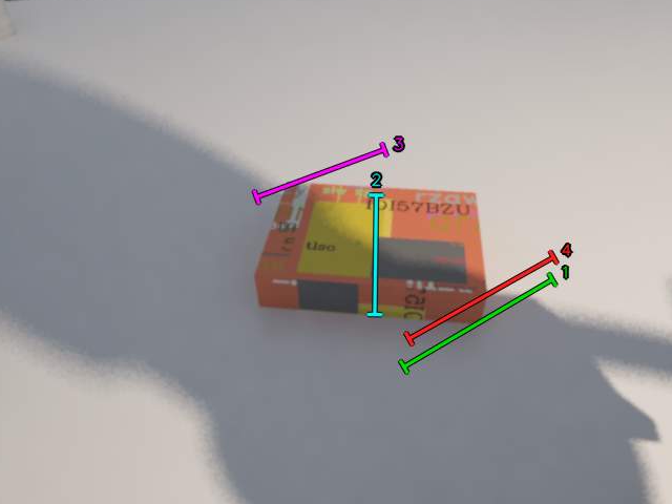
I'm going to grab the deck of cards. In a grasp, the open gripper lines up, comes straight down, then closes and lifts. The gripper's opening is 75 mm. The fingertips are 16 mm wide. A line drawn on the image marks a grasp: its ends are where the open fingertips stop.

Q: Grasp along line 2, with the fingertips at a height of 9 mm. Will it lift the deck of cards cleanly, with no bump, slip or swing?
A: Yes
